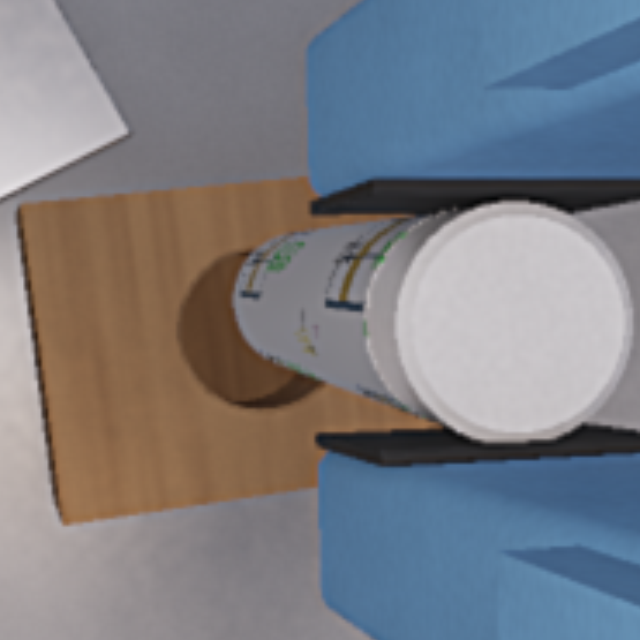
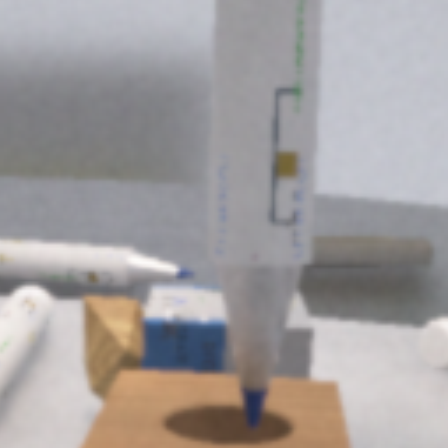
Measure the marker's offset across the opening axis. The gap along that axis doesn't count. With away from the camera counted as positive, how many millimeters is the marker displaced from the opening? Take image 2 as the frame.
-2 mm

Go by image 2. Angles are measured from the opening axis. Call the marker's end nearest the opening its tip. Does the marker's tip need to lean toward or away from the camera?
It needs to lean away from the camera.

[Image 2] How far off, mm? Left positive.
-5 mm

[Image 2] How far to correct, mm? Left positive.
5 mm

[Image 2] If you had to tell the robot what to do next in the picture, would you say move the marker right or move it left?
I'd say move it left.
